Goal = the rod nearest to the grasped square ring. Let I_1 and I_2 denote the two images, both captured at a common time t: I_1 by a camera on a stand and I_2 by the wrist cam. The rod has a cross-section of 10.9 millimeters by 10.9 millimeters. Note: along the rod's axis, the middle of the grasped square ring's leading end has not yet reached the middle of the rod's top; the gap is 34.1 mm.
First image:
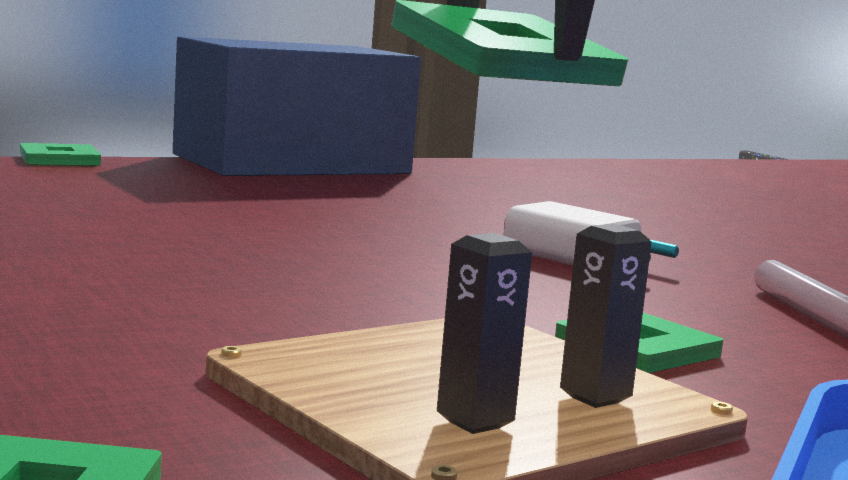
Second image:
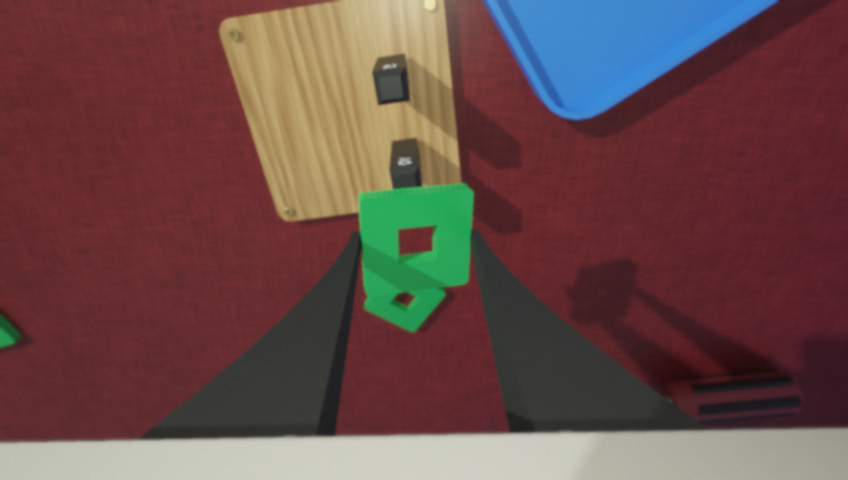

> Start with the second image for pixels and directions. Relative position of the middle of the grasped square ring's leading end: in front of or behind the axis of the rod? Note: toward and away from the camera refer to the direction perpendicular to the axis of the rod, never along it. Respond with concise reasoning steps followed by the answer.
The second image: leading end at (414, 236), rod at (406, 183)
The first image: leading end at (504, 56), rod at (492, 237)
Let g be the gap along the axis, d the offset away from the second image's camera, and s the offset to the right in the second image
s ≈ 2.3 mm
In the second image it looks 15.8 mm out along the axis: 0.39 g + 0.92 d - 0.02 s = 15.8
In the first image it looks 32.8 mm out along the axis: 0.98 g - 0.11 d - 0.16 s = 32.8
Solving: g = 34.2 mm, d = 2.7 mm
Answer: behind
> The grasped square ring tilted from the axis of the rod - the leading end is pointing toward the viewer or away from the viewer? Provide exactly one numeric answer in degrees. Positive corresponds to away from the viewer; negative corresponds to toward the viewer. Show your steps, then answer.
Leading end at (414, 236)
10 mm back along its center line: (422, 253)
If it were straight, that would be at (415, 254)
The difference has a component of 0.7 px toward the viewer
At about 3.06 px/mm, that's 0.7 / 3.06 = 0.2 mm
Its tail end leans asin(0.2 / 10) = 1° that way, so its leading end points away from the viewer
Answer: 1
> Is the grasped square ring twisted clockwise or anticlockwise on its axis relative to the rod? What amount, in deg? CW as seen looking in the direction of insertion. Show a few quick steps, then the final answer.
Across its leading end, its midline runs from (361, 242) to (465, 231)
Matched to the rod, that would run from (362, 248) to (465, 225)
So it's rolled about 8° clockwise
Answer: 8° clockwise
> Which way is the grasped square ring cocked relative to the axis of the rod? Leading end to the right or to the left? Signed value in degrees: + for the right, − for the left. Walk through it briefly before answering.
Leading end at (414, 236)
10 mm back along its center line: (422, 253)
If it were straight, that would be at (415, 254)
The difference has a component of 7.0 px to the right
At about 3.6 px/mm, that's 7.0 / 3.6 = 1.9 mm
Its tail end leans asin(1.9 / 10) = 11° that way, so its leading end points to the left
Answer: -11
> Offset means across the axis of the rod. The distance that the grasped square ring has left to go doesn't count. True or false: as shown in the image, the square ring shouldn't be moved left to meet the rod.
False
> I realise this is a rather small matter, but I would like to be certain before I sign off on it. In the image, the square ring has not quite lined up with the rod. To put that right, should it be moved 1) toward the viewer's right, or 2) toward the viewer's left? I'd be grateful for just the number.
2
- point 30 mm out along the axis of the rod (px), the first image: (507, 78)
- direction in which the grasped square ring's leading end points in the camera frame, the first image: [-0.20, 0.92, 0.35]
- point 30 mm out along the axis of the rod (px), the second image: (406, 221)
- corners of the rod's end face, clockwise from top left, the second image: (395, 175), (414, 173), (417, 190), (398, 193)
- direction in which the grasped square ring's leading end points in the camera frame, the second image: [-0.21, -0.46, 0.86]
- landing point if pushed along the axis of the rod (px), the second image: (412, 190)
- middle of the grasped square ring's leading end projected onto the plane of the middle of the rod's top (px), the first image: (486, 240)
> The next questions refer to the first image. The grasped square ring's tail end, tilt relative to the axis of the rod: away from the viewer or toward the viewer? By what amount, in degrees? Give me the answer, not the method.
9° toward
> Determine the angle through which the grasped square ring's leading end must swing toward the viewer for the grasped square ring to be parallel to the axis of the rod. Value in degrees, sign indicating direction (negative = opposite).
9
